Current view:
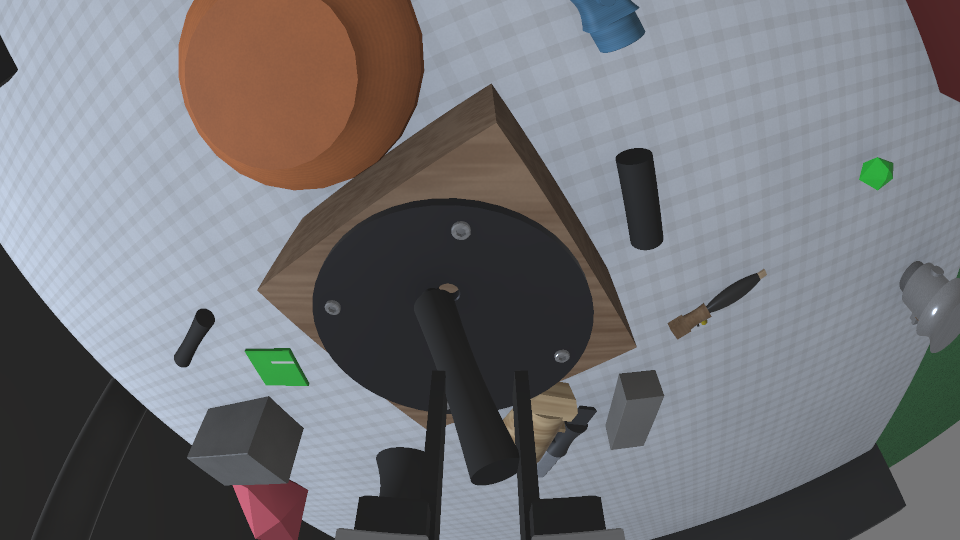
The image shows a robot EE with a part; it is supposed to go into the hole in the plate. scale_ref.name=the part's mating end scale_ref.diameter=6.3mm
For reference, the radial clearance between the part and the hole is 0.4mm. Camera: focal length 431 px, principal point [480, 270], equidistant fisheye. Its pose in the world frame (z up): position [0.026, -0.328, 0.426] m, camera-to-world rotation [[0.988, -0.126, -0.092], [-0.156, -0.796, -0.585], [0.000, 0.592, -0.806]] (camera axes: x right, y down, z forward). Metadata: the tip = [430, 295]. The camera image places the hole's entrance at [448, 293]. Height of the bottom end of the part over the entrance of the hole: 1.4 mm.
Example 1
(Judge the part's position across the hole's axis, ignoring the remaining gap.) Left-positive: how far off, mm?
5.5 mm
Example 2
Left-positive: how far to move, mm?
-5.5 mm
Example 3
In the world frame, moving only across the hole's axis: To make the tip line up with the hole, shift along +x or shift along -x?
+x
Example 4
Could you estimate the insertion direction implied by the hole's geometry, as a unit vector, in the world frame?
[0.00, 0.00, -1.00]
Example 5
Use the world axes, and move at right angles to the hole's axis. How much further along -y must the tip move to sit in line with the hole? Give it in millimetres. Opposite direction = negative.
1.2
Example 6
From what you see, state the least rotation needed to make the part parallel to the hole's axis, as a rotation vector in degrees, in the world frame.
[-6, -18, 0]
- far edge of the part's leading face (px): [429, 302]
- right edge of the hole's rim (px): [459, 294]
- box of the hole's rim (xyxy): [436, 284, 459, 301]
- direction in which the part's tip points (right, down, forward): [-0.31, -0.60, 0.74]
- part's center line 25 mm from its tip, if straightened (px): [422, 353]
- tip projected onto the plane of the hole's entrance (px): [431, 292]
